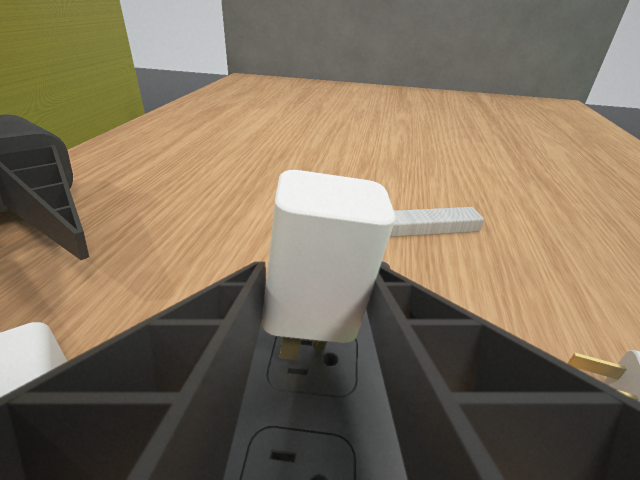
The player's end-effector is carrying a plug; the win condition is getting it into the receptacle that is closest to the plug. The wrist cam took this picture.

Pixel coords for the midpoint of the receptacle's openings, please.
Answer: (314, 357)
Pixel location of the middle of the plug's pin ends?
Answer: (303, 344)
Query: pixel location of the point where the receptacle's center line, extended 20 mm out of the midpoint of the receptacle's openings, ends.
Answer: (316, 319)
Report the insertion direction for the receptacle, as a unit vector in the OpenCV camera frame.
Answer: [-0.03, 0.83, 0.55]
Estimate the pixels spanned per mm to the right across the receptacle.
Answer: 2.7
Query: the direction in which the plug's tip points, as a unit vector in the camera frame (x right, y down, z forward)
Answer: [-0.16, 0.82, 0.55]
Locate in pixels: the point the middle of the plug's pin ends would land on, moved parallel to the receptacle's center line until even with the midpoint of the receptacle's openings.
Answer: (303, 349)
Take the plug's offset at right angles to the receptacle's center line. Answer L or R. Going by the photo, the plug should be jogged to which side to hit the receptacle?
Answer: R
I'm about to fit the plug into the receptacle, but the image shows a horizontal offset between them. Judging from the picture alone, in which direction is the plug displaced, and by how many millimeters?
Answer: Left, 4.2 mm.
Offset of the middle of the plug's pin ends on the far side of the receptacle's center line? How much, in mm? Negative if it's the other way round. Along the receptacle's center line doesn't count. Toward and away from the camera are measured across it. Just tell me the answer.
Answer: 3.5
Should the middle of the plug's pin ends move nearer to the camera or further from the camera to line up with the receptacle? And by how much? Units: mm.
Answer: Nearer, 3.5 mm
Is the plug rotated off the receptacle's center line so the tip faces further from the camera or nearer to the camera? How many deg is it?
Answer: 0 degrees
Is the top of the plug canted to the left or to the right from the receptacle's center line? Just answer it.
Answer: Right
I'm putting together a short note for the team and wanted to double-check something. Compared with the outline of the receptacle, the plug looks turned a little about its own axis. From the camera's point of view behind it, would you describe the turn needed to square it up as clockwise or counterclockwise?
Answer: Clockwise
